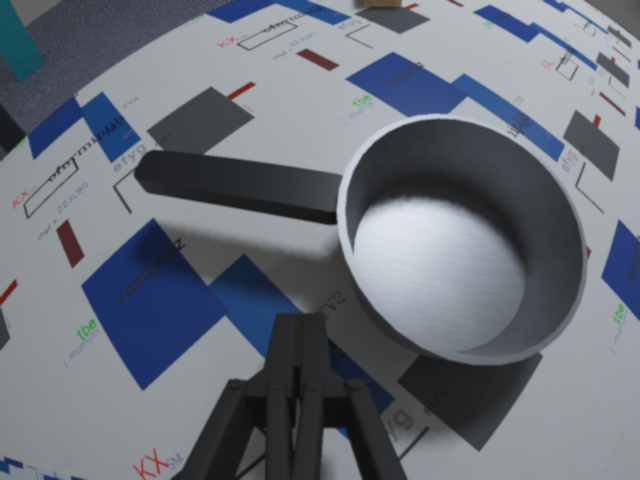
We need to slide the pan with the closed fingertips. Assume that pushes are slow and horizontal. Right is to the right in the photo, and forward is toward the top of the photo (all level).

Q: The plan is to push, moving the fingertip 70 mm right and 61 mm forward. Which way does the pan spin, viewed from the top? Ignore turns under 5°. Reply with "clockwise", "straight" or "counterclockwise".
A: clockwise

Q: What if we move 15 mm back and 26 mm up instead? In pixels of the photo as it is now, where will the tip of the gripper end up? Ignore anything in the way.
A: (296, 358)

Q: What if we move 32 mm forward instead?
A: (302, 269)

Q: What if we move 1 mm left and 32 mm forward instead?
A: (300, 269)
